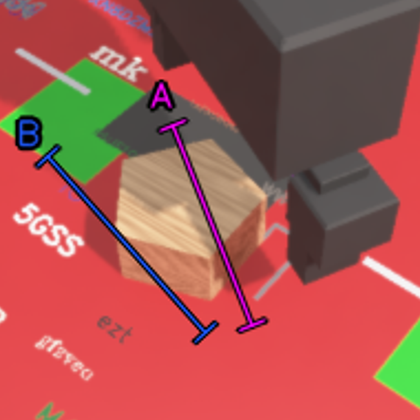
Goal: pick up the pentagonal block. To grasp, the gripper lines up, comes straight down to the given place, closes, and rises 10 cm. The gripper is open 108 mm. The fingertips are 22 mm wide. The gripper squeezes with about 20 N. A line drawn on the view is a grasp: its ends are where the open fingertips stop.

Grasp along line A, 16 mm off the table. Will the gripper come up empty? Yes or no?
No
